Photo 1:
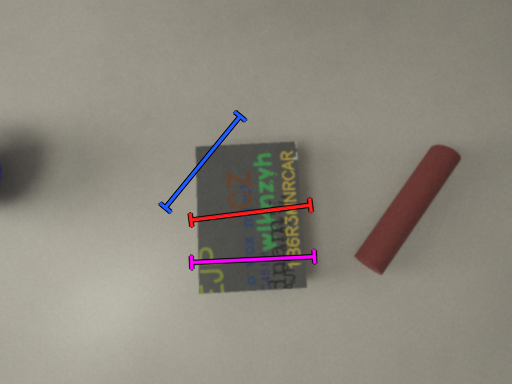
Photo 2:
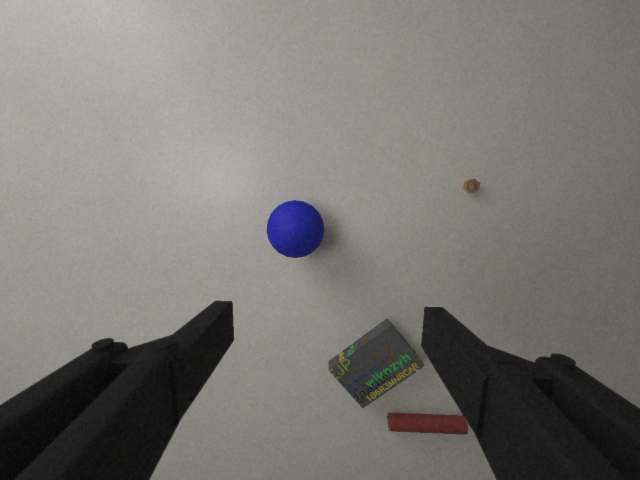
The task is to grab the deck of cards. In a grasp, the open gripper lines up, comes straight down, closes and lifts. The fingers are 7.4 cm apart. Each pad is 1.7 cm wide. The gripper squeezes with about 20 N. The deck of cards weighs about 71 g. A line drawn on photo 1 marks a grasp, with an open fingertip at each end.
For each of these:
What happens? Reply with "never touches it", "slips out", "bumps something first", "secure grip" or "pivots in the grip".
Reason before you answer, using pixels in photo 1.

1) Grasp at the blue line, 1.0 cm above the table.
Open fingertips: [165, 207] and [240, 116]
Way in: clear.
The fingers overlap it by 0.8 cm from their tips.
They meet a corner or a slope.
That's too steep for friction to hold.
Answer: slips out
